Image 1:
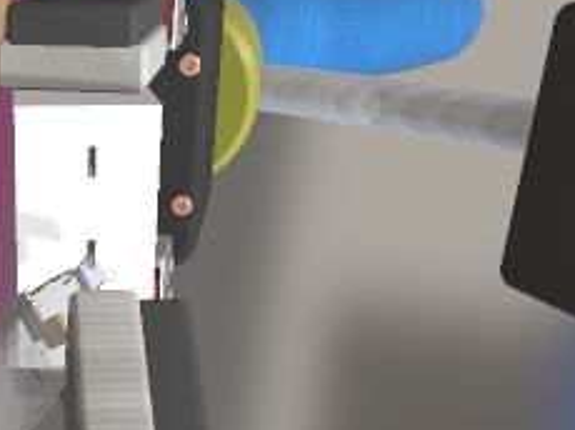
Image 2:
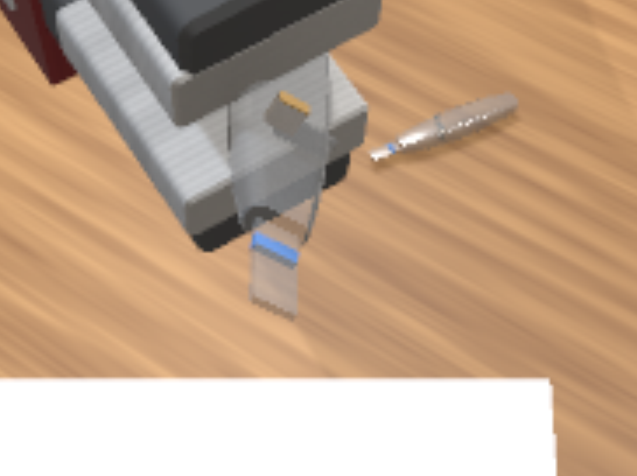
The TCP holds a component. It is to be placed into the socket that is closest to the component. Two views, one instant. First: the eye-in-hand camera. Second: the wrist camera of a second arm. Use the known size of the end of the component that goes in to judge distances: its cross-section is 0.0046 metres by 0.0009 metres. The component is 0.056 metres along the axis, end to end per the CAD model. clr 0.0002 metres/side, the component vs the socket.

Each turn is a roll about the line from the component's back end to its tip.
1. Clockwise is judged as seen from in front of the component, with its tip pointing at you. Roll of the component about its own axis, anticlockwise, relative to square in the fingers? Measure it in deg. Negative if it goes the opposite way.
-30
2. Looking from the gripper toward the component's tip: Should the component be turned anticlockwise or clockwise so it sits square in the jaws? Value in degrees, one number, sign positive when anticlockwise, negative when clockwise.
-30
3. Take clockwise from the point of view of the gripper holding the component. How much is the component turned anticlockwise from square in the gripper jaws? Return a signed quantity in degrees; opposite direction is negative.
+30
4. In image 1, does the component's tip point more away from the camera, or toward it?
Away
